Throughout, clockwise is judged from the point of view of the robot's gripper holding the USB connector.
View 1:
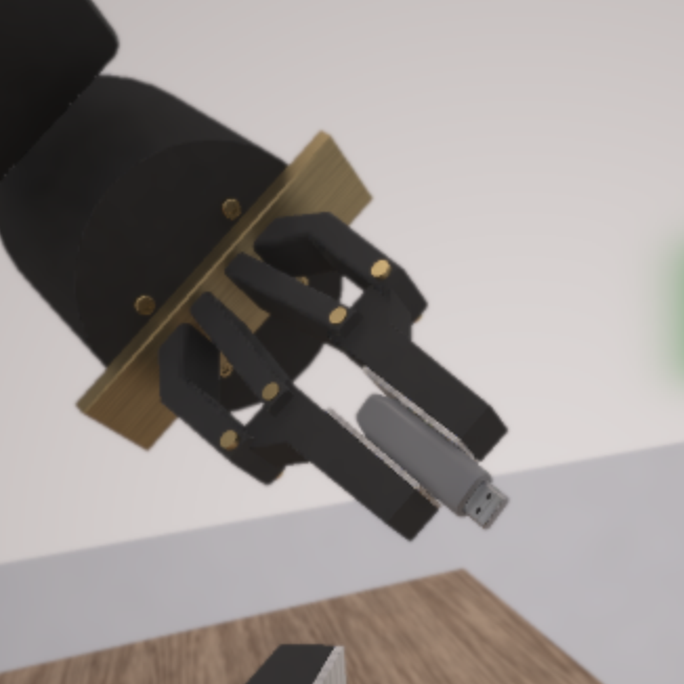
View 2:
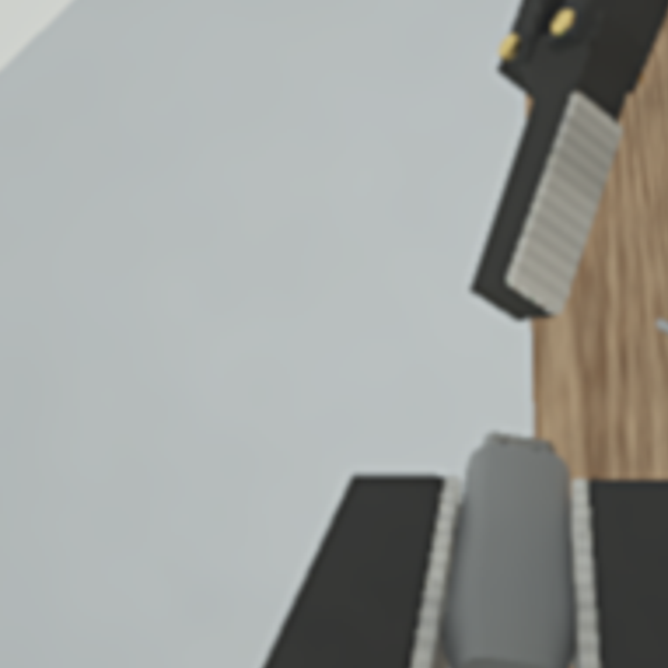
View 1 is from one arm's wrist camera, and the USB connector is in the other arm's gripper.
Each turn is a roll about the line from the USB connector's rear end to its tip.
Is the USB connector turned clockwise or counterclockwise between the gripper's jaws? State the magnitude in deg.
clockwise, 8°
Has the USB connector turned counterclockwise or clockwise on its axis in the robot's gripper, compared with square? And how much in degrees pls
clockwise, 8°
